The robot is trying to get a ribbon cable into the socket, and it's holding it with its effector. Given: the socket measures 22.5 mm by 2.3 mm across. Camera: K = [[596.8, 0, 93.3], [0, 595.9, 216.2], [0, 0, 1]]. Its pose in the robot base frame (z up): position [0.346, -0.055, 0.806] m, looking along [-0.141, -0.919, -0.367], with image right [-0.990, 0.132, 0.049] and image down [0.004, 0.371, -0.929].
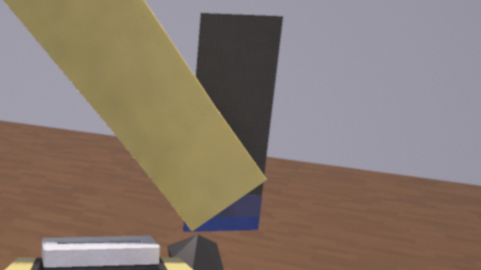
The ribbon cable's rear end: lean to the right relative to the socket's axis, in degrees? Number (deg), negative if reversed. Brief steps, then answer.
Leading end at [220, 230]
50 mm back along its center line: [239, 41]
If it were straight, that would be at [234, 41]
The difference has a component of 4.7 px to the right
At about 4.04 px/mm, that's 4.7 / 4.04 = 1.2 mm
Its rear end leans asin(1.2 / 50) = 1° that way, so its leading end points to the left
So: 1
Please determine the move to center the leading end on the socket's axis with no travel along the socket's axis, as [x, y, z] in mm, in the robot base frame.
[33.7, 1.3, -0.4]
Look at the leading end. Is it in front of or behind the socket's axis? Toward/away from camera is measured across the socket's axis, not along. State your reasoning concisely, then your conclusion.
Leading end at [220, 230], socket at [100, 241]
Gap along the axis ≈ 2.0 mm
Pushed straight in, it lands at [220, 237]
Its miss has a component of 10.0 px away from the viewer
Scale that way ≈ 1.02 px/mm
Offset = 10.0 / 1.02 = 9.8 mm
So: behind
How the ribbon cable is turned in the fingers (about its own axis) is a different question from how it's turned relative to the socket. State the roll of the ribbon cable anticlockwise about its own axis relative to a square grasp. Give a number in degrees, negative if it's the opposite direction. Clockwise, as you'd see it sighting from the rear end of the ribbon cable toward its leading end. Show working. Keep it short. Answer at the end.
Across its leading end, its midline runs from [183, 231] to [257, 229]
Square in the fingers, that would run from [181, 228] to [260, 232]
So it's rolled about 13° anticlockwise
So: 13
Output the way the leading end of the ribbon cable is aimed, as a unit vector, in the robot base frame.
[-0.01, 0.08, -1.00]
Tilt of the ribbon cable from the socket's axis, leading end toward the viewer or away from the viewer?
away
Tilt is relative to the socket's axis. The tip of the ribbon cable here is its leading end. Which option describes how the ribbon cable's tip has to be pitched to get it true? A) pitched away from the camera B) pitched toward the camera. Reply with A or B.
B
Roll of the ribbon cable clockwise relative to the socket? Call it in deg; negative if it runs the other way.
-2
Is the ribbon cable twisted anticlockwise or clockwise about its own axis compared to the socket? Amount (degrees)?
anticlockwise, 2 degrees
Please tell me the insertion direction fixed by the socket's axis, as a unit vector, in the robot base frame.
[-0.02, 0.13, -0.99]
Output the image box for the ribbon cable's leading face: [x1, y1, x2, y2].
[182, 228, 258, 232]
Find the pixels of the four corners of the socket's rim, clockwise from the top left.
[57, 241], [140, 239], [142, 241], [58, 243]
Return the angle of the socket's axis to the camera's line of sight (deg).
74 degrees
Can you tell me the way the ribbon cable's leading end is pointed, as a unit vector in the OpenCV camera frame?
[-0.03, 0.95, 0.30]
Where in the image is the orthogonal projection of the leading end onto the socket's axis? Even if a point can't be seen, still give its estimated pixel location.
[100, 234]
